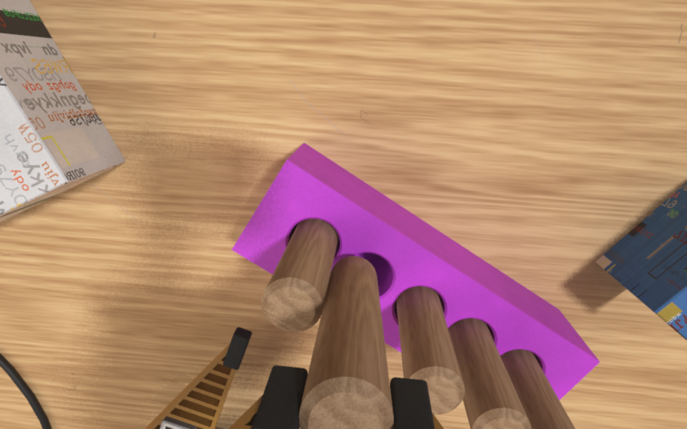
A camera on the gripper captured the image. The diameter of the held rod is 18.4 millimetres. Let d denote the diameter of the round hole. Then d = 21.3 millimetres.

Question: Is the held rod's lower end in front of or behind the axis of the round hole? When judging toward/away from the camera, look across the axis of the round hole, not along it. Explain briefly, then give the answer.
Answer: Leading end at (353, 277), round hole at (367, 277)
Gap along the axis ≈ 5.7 mm
Pushed straight in, it lands at (354, 270)
Its miss has a component of 5.6 px toward the viewer
Scale that way ≈ 2.2 px/mm
Offset = 5.6 / 2.2 = 2.5 mm
Final answer: In front
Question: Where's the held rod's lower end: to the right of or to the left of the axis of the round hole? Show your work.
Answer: Leading end at (353, 277), round hole at (367, 277)
Gap along the axis ≈ 5.7 mm
Pushed straight in, it lands at (354, 270)
Its miss has a component of 13.6 px to the left
Scale that way ≈ 2.44 px/mm
Offset = 13.6 / 2.44 = 5.6 mm
Final answer: Left
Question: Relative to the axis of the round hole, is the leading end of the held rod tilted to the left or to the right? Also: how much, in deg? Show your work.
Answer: Leading end at (353, 277)
50 mm back along its center line: (350, 332)
If it were straight, that would be at (345, 355)
The difference has a component of 3.6 px to the right
At about 3.51 px/mm, that's 3.6 / 3.51 = 1.0 mm
Its rear end leans asin(1.0 / 50) = 1° that way, so its leading end points to the left
Final answer: Left, 1°
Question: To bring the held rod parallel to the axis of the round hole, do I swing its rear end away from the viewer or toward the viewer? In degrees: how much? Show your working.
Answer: If it were straight, the held rod would be seen about 27° from end-on
It's seen about 18° from end-on
Its rear end leans 27 - 18 = 9° toward the viewer, so its leading end points away from the viewer
Final answer: Away, 9°
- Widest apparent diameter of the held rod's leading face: 36 px
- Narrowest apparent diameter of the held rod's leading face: 34 px
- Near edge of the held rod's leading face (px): (354, 259)
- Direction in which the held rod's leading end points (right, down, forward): [0.04, -0.17, 0.98]
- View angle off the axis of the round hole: 27°
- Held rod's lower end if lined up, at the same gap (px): (367, 283)
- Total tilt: 9°
